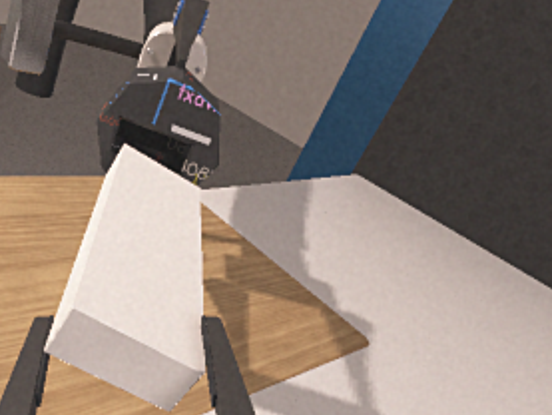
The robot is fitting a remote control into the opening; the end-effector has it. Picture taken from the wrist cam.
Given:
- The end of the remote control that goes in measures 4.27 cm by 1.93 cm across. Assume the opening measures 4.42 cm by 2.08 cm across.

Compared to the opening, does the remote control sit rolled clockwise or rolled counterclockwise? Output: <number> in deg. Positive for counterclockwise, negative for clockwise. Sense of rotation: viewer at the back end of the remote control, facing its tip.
-11
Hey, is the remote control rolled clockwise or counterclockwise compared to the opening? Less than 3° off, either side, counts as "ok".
Clockwise
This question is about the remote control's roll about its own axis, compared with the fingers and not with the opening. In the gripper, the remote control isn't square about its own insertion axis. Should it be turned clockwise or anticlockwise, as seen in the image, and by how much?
anticlockwise, 30°
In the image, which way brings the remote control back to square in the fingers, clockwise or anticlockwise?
anticlockwise
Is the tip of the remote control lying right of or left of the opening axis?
Right
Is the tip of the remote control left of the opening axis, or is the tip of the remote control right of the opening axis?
Right
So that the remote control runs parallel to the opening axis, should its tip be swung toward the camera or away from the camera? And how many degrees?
0°
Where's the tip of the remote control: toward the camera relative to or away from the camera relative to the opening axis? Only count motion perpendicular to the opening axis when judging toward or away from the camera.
Toward
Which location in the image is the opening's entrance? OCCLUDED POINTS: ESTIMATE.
(150, 149)
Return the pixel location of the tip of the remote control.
(152, 181)
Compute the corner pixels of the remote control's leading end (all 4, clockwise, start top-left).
(125, 144), (198, 188), (178, 216), (107, 175)
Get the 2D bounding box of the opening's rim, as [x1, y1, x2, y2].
[109, 119, 191, 177]
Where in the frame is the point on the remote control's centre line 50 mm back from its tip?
(145, 226)
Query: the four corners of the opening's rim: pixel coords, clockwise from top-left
(120, 119), (191, 146), (178, 177), (109, 152)
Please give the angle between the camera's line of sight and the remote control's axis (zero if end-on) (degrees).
22°
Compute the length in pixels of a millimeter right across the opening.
1.7
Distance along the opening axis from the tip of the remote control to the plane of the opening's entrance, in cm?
Hard to tell from this far: probably 3.40 to 6.80 cm. A closer look would help.
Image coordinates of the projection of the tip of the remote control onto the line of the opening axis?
(141, 189)
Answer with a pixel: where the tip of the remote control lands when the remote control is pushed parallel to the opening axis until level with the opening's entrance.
(159, 142)
